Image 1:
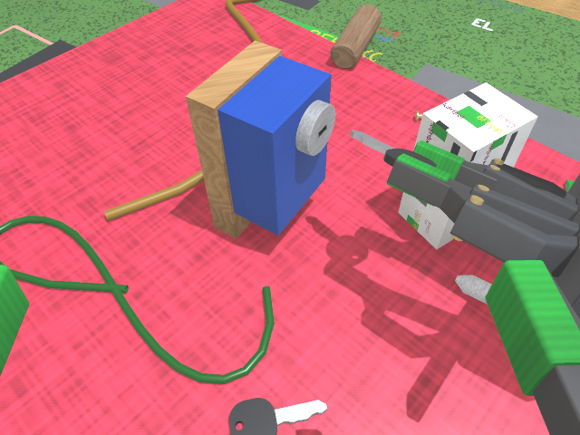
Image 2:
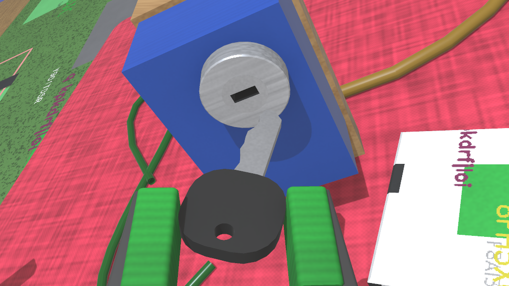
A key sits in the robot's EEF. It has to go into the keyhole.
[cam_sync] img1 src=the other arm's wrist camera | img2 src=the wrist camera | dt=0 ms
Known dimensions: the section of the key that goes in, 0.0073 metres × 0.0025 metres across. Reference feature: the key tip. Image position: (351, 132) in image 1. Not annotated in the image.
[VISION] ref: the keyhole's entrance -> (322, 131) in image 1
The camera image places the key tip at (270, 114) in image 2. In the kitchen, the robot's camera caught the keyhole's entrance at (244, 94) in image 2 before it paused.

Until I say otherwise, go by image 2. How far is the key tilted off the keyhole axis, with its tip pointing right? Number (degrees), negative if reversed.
15
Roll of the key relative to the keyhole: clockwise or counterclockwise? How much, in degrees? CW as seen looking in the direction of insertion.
clockwise, 27 degrees
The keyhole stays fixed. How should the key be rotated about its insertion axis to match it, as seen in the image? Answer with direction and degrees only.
counterclockwise 27 degrees
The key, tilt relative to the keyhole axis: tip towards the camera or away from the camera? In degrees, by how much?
away, 1 degree
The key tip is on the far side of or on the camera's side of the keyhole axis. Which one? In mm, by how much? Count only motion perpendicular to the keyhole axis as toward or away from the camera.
camera's side, 2 mm
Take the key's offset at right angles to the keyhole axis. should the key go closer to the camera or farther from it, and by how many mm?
farther from the camera, 2 mm
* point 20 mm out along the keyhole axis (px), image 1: (359, 146)
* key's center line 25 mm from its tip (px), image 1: (393, 153)
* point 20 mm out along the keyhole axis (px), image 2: (244, 141)
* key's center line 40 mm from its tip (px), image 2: (225, 234)
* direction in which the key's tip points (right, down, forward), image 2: [0.25, -0.64, 0.72]
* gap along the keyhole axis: 12 mm
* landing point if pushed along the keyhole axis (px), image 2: (268, 87)
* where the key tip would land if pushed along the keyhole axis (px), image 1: (329, 123)
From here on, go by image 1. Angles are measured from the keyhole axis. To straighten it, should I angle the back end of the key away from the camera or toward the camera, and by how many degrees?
Away from the camera, 15 degrees
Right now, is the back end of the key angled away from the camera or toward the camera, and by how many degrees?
Toward the camera, 15 degrees
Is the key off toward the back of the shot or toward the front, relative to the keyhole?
Toward the back
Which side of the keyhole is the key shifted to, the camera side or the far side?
The far side, 6 mm.
